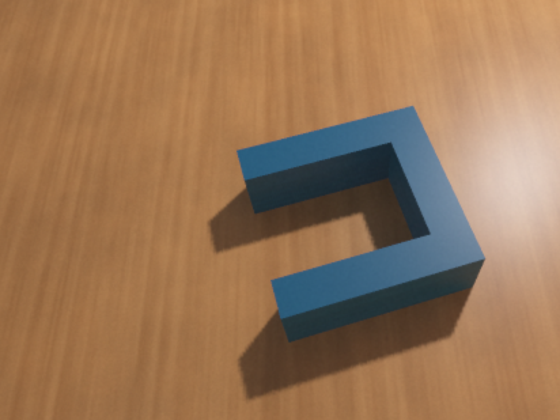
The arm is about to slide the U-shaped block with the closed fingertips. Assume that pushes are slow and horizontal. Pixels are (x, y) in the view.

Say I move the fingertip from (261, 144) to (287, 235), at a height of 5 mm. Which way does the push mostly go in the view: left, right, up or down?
down

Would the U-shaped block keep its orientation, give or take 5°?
No.
